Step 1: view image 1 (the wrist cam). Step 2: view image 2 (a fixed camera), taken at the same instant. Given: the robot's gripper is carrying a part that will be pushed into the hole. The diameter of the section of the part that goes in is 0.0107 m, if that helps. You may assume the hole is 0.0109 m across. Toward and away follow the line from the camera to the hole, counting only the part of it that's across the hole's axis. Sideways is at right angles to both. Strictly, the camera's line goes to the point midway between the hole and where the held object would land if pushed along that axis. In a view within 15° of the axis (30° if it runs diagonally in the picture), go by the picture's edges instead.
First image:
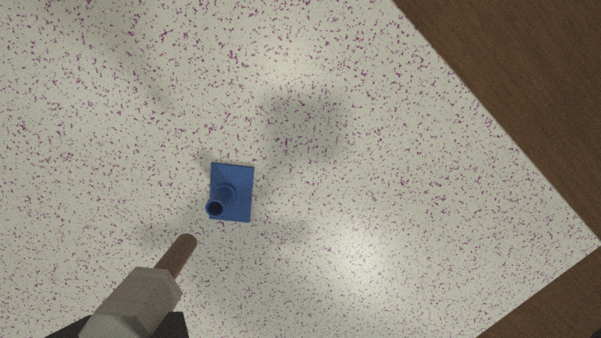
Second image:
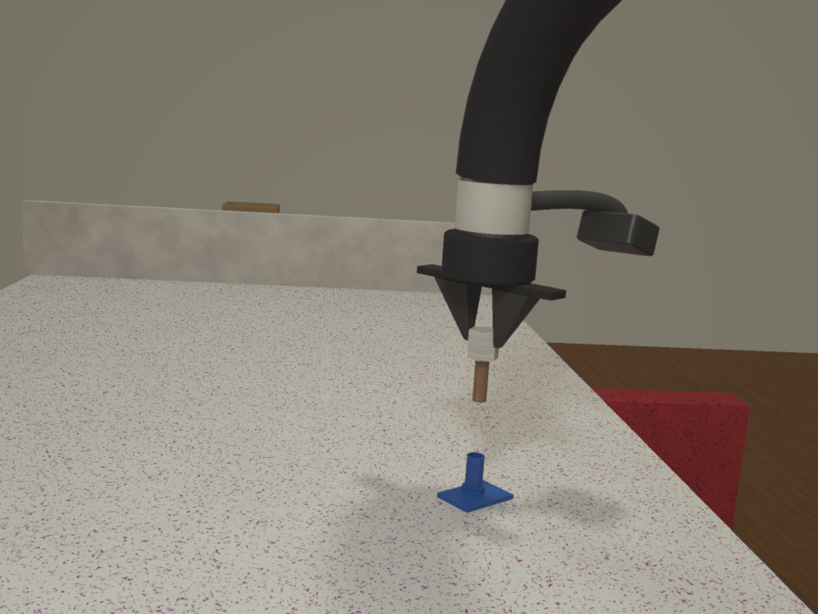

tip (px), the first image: [187, 242]
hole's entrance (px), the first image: [215, 208]
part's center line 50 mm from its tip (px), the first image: [126, 326]
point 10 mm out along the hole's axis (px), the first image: [210, 215]
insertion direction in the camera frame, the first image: [-0.03, -0.28, 0.96]
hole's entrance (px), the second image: [475, 455]
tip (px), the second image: [479, 400]
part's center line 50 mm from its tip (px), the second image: [484, 336]
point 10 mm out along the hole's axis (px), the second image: [476, 442]
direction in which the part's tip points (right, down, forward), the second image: [-0.06, 0.98, 0.20]
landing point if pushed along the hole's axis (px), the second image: [474, 454]
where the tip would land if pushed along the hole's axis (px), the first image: [212, 207]
